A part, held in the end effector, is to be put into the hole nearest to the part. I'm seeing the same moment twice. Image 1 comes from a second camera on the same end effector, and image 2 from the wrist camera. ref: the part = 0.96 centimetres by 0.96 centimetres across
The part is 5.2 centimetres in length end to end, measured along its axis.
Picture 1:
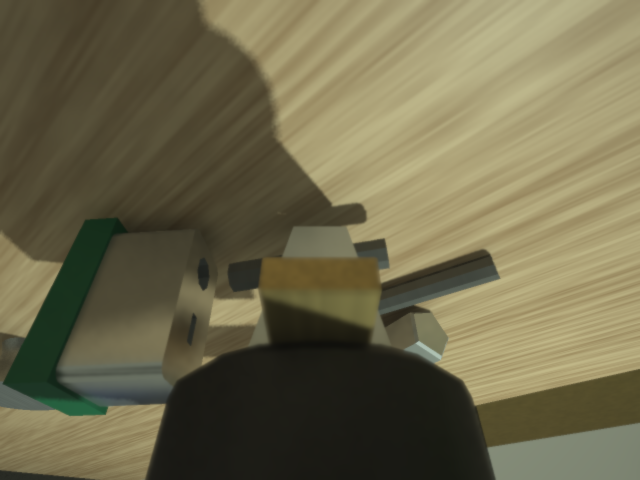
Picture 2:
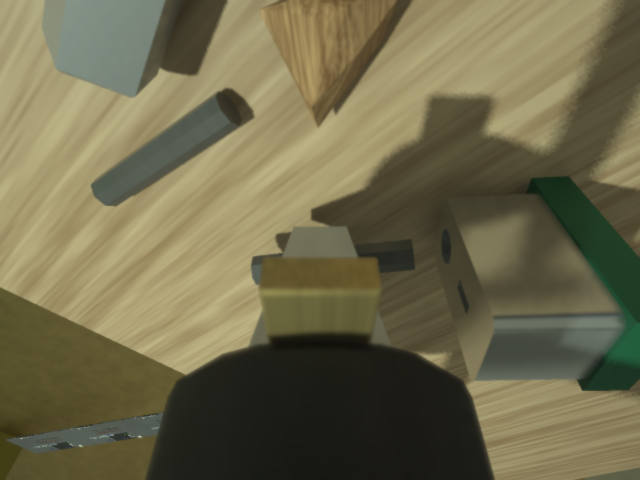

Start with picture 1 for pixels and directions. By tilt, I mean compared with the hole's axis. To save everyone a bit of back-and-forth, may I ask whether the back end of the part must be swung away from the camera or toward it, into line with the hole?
Away
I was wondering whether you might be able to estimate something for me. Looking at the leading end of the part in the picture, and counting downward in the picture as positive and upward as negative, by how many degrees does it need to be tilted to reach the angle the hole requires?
-6°
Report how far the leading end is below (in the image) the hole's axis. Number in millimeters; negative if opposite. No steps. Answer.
1.7
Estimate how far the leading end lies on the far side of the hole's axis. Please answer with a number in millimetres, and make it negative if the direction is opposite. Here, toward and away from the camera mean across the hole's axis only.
-1.8
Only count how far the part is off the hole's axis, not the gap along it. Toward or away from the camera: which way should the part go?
Away from the camera
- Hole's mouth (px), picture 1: (203, 274)
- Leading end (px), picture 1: (233, 277)
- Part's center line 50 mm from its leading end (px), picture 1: (380, 254)
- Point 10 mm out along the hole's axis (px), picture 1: (232, 272)
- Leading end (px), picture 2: (412, 254)
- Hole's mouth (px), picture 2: (446, 246)
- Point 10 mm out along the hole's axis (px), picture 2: (414, 247)
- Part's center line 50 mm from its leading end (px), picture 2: (262, 269)
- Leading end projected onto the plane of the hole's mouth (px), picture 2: (447, 252)
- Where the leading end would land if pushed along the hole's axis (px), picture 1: (201, 279)
